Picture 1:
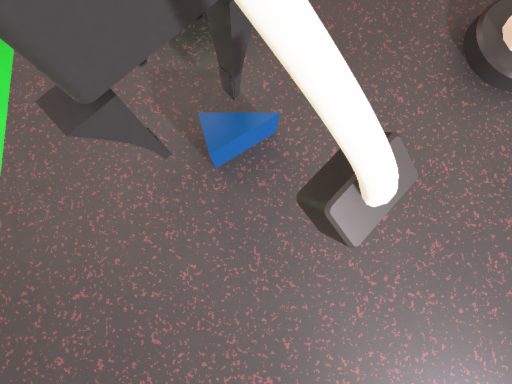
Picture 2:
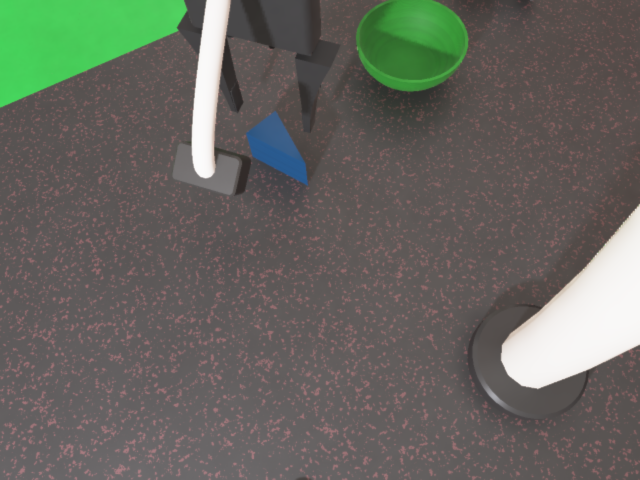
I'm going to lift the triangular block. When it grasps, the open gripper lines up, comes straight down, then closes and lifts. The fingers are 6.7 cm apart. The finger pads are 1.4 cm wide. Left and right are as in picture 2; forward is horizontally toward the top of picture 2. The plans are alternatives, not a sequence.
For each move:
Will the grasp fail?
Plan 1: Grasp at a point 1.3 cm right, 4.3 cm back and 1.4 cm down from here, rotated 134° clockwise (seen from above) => No.
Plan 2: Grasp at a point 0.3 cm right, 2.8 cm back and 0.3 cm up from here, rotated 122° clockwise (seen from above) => No.
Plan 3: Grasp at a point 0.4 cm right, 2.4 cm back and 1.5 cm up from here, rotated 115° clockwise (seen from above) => Yes.
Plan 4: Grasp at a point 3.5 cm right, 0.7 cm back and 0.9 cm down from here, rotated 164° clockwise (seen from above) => Yes.
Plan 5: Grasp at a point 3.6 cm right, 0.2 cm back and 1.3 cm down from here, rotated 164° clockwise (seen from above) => Yes.
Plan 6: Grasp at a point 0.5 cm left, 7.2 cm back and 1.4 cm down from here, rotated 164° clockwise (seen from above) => Yes.
